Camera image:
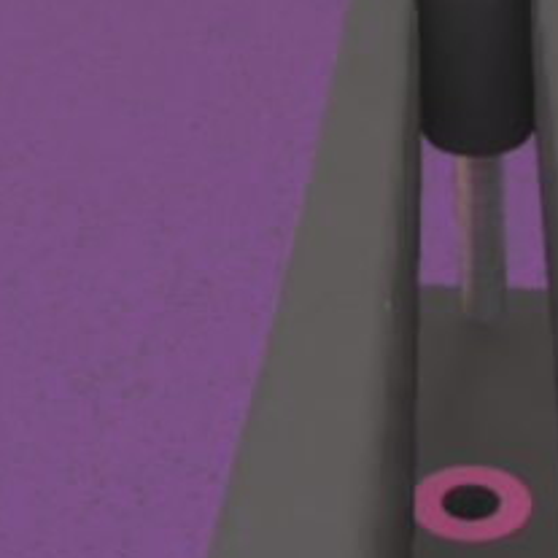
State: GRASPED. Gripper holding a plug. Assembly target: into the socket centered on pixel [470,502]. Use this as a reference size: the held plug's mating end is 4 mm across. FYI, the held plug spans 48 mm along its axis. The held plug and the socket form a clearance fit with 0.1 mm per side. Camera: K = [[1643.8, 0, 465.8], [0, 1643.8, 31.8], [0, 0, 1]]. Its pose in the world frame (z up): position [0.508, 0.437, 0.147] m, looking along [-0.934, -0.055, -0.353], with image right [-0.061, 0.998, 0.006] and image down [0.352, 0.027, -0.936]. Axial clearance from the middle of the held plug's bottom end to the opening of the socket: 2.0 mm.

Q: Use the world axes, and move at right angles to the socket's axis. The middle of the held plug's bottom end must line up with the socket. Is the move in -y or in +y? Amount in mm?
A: 0 mm
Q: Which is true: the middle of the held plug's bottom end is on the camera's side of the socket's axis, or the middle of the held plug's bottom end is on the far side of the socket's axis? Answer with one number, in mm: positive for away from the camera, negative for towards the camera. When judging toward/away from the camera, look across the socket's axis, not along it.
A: 22
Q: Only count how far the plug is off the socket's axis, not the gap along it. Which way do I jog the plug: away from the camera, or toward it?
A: toward
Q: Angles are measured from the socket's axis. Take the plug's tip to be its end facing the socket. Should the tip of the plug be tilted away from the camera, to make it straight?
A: No
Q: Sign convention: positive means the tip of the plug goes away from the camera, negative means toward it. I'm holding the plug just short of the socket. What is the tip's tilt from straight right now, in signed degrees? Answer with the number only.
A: 6
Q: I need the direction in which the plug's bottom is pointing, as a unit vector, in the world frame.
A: [-0.11, 0.03, -0.99]
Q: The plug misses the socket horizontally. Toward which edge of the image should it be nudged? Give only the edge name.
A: left
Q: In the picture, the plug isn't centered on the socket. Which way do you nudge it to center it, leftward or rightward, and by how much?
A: Leftward, 1 mm
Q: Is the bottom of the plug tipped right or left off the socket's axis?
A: right
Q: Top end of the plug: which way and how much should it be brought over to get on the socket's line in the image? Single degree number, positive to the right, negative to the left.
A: 2°
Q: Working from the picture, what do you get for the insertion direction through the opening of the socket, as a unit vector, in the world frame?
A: [0.00, 0.00, -1.00]
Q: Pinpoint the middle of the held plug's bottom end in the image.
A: (484, 315)
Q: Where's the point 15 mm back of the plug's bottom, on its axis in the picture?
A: (479, 161)
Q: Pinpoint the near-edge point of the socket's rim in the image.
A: (470, 521)
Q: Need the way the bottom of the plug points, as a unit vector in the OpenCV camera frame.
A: [0.03, 0.89, 0.45]
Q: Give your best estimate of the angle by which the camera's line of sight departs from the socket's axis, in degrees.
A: 53
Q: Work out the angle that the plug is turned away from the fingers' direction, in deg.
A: 90
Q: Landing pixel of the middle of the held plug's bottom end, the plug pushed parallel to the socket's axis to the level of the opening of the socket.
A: (483, 336)
